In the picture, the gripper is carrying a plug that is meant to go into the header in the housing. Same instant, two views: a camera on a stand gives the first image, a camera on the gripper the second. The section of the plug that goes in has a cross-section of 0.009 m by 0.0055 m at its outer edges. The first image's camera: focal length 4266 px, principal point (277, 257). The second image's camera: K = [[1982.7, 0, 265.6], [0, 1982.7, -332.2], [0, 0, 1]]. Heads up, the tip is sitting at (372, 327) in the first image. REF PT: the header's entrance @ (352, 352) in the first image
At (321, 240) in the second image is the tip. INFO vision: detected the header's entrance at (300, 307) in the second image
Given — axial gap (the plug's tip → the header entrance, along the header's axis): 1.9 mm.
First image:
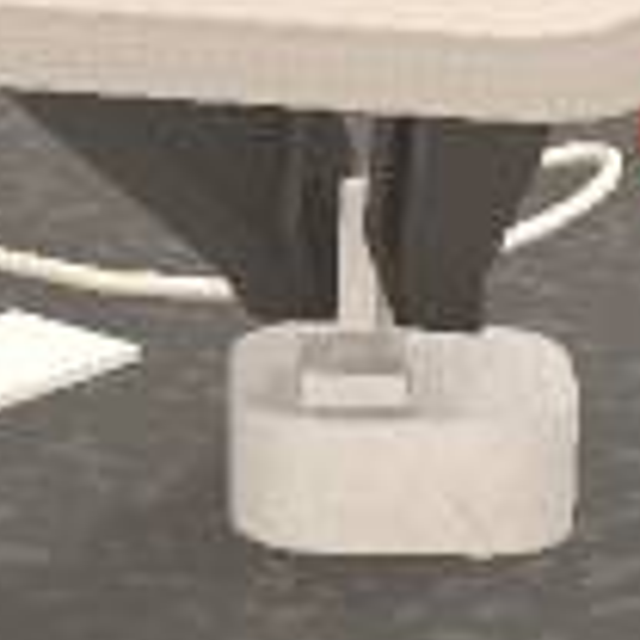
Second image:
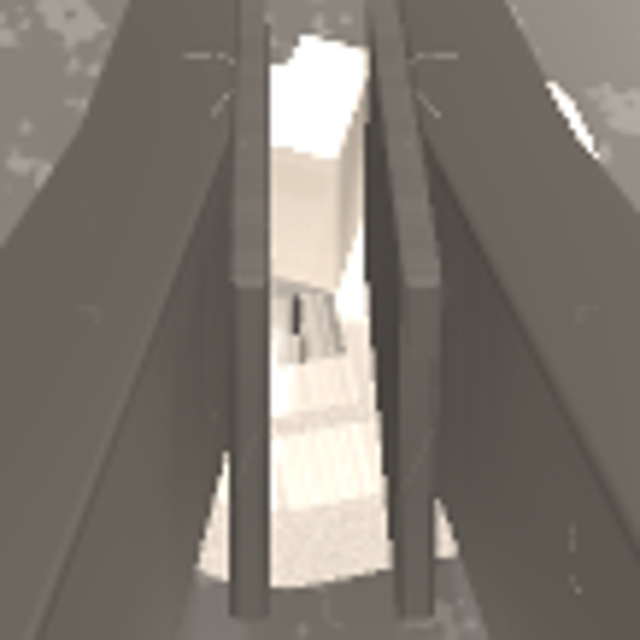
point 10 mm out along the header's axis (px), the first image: (354, 278)
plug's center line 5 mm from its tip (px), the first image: (372, 289)
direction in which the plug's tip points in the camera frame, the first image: [-0.02, 0.98, 0.18]
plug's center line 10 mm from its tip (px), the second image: (319, 168)
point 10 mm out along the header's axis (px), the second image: (302, 250)
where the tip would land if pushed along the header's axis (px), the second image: (320, 251)
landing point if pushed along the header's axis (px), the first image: (371, 341)
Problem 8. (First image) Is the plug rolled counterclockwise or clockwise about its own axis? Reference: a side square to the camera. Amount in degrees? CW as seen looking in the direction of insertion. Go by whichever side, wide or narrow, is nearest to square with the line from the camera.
Hard to tell from this view: probably between 33° clockwise and 9° counterclockwise. I'd look again from closer, or from another side.
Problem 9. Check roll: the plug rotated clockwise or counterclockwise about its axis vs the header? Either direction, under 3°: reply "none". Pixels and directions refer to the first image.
clockwise
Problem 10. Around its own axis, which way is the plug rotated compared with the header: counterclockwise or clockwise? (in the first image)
clockwise
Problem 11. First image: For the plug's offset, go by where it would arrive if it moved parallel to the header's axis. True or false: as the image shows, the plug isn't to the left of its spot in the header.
True
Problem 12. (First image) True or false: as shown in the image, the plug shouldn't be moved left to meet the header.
False
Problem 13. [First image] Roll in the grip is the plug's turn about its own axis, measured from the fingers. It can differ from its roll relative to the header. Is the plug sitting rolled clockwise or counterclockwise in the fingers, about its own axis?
clockwise
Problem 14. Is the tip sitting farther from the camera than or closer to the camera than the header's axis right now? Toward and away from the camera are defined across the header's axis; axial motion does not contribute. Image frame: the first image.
farther
